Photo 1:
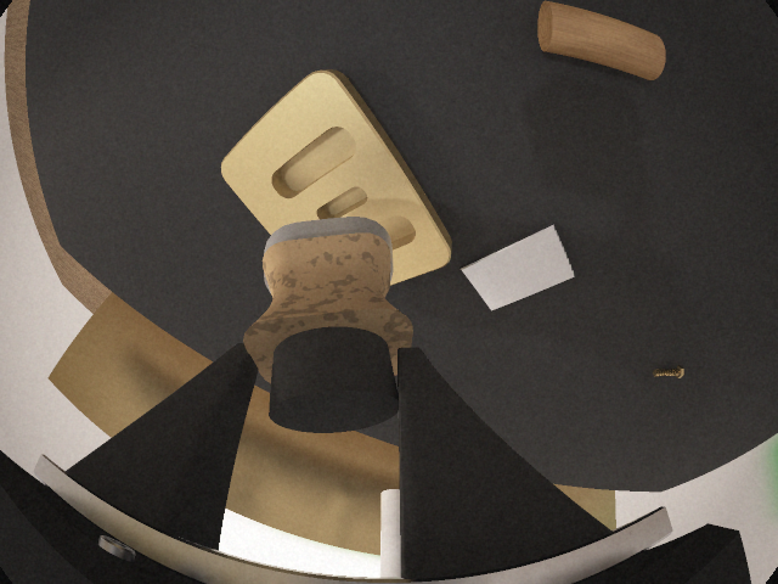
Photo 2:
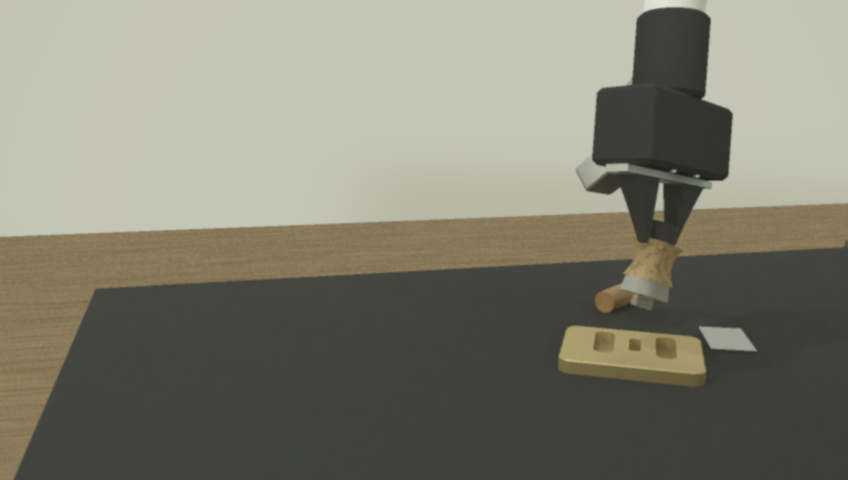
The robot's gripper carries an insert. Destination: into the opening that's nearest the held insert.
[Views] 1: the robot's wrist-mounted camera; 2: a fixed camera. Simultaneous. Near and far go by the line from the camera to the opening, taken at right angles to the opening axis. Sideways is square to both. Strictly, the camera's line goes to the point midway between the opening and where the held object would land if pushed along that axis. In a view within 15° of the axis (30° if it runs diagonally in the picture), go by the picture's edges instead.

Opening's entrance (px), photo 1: (340, 205)
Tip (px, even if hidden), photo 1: (328, 240)
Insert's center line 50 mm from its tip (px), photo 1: (330, 354)
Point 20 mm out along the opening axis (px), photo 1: (323, 228)
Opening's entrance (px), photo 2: (634, 344)
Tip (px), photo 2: (640, 307)
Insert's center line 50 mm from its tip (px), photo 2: (657, 243)
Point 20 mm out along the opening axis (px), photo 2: (636, 319)
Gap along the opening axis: 28.7 mm
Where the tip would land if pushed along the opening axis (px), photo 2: (638, 342)
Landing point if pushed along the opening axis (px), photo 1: (352, 205)
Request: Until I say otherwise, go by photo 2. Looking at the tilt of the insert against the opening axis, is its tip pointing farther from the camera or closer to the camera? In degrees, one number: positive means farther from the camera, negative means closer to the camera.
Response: -19
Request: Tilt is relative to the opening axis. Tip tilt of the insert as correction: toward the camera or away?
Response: As correction, the tip should be tilted 19° away from the camera.
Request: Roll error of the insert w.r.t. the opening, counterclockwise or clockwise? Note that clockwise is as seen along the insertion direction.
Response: Clockwise
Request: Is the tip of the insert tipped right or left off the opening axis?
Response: Left
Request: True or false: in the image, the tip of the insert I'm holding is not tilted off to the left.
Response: False
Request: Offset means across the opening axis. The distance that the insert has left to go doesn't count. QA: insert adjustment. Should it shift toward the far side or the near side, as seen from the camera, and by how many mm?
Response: Near side, 4.8 mm
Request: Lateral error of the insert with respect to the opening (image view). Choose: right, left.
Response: Right
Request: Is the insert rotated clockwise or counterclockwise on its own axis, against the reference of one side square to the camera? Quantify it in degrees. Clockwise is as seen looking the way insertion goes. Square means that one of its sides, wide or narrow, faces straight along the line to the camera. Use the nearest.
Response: Clockwise, 31°
